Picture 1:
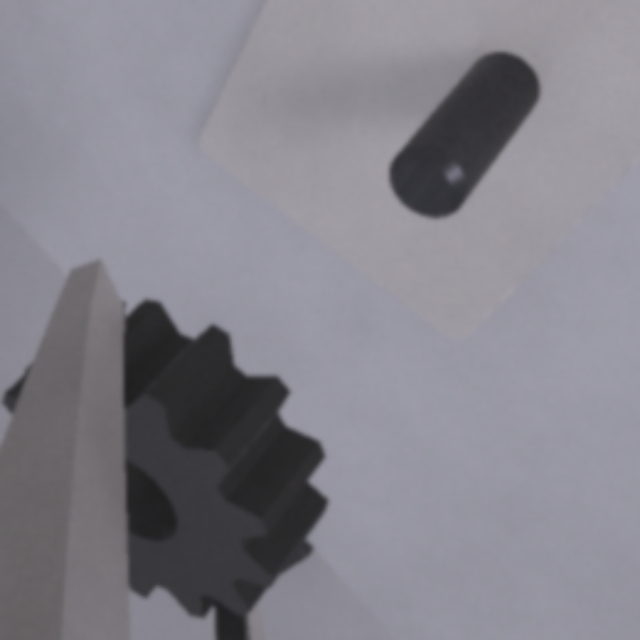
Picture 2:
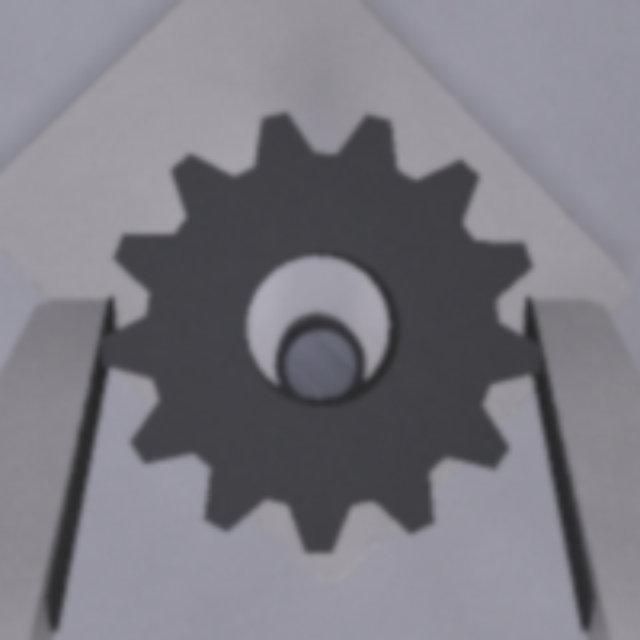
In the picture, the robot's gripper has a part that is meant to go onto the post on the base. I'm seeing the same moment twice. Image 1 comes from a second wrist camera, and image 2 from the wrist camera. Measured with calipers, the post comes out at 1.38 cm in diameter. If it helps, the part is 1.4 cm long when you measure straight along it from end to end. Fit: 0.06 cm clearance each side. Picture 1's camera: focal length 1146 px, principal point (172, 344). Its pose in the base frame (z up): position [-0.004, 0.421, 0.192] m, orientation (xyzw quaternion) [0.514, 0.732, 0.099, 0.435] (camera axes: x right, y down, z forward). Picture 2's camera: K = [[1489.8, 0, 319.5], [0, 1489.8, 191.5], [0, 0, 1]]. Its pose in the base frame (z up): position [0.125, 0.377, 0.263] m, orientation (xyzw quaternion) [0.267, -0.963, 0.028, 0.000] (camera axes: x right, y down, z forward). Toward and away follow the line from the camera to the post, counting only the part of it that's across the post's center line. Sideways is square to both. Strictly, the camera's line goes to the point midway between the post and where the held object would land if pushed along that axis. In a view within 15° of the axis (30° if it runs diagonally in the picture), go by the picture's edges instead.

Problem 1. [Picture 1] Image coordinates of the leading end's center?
(190, 428)
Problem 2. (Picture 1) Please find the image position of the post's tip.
(422, 188)
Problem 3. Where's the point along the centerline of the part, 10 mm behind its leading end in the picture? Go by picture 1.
(149, 475)
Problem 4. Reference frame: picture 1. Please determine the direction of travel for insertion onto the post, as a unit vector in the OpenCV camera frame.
[0.54, -0.59, 0.60]
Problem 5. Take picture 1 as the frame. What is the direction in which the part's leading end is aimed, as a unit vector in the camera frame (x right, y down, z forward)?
[0.56, -0.58, 0.60]
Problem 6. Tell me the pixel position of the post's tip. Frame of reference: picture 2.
(320, 365)
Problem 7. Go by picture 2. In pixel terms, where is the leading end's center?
(318, 327)
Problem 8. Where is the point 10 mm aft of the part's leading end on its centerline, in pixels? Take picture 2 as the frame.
(321, 328)
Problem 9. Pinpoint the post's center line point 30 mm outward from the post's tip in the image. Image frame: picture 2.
(324, 380)
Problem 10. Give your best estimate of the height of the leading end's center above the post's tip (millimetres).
62
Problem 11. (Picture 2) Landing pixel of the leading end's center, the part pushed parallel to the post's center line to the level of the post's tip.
(312, 312)
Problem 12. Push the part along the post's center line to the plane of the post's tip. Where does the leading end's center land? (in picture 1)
(382, 196)
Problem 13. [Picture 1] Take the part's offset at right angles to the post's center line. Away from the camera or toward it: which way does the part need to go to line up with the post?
toward
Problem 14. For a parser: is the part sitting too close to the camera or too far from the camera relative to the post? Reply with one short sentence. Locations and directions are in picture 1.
It is too far from the camera.
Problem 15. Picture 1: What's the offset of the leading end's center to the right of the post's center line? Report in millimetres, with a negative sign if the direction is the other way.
-4
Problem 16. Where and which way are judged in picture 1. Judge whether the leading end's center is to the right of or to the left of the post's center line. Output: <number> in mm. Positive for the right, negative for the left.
-4
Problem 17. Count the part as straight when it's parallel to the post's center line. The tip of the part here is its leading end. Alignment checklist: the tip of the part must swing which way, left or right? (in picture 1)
left
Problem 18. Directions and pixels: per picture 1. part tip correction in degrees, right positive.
-2
